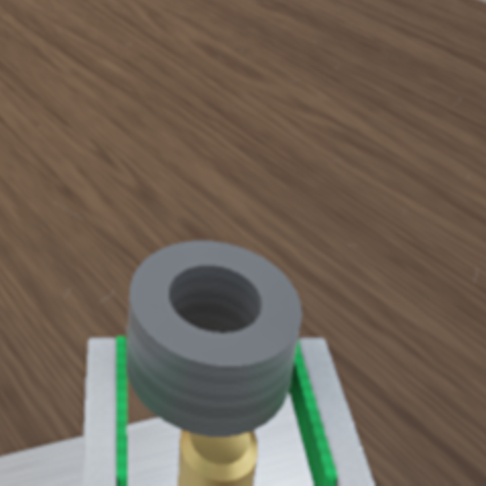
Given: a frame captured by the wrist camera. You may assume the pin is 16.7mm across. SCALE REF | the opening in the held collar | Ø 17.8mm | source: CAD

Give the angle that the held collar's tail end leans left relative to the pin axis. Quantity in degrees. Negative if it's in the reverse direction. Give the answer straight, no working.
-2

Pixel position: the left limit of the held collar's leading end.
(126, 351)

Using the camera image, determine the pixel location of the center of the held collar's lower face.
(206, 365)

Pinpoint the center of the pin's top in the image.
(219, 435)

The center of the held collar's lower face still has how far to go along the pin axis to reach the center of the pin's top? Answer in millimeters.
21 mm

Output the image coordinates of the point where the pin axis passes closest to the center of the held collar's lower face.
(225, 366)

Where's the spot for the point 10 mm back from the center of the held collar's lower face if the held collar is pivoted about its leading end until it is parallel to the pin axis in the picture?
(209, 329)

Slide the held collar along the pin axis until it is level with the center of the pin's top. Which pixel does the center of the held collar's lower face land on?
(201, 435)

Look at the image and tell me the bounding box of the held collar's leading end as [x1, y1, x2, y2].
[125, 305, 289, 438]

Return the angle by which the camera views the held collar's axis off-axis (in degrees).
44

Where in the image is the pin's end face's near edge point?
(217, 464)

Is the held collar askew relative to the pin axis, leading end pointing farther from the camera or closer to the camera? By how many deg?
4° closer

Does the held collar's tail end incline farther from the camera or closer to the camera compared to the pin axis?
Farther
